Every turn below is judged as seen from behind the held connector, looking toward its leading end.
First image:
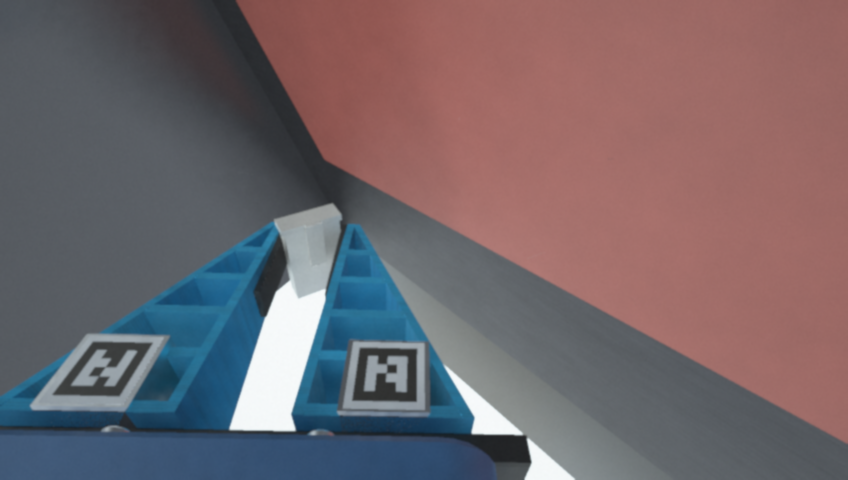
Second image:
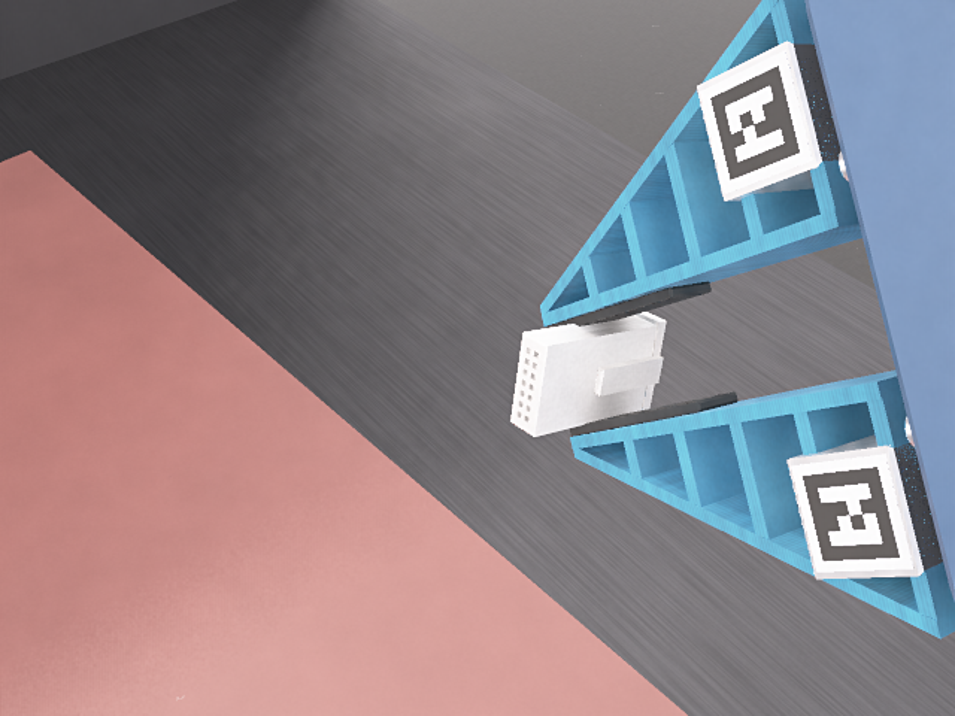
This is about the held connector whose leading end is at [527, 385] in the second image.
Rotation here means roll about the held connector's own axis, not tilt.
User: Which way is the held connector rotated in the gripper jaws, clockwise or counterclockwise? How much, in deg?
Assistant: counterclockwise, 32°
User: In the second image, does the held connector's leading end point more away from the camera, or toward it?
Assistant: toward
